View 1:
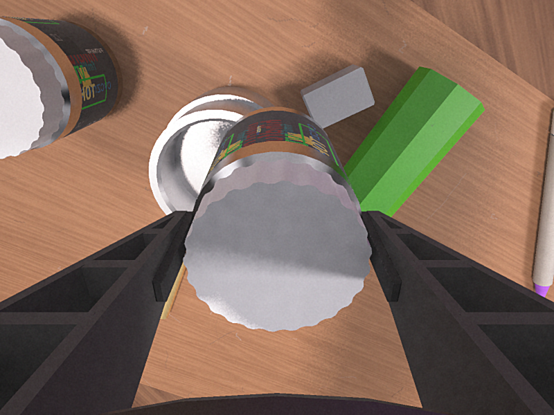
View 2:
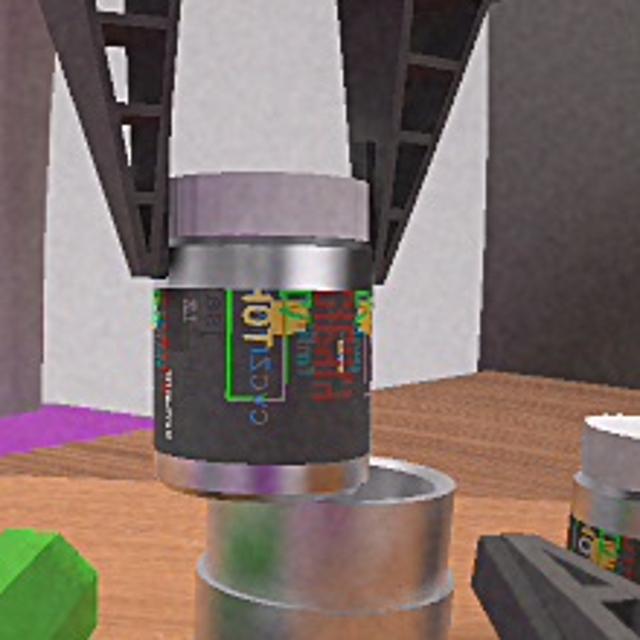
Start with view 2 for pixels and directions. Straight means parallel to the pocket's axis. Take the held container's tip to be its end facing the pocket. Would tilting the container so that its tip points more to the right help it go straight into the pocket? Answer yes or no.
no
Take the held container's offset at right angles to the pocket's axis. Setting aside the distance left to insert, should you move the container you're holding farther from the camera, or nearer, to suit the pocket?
Farther
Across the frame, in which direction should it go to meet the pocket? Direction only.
right
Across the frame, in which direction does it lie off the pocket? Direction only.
left
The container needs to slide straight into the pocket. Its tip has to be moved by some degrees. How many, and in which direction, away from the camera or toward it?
2 degrees, away from the camera.
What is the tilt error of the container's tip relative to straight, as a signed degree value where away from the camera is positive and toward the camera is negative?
-2°
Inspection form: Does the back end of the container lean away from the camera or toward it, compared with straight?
The back end leans 2° away from the camera.
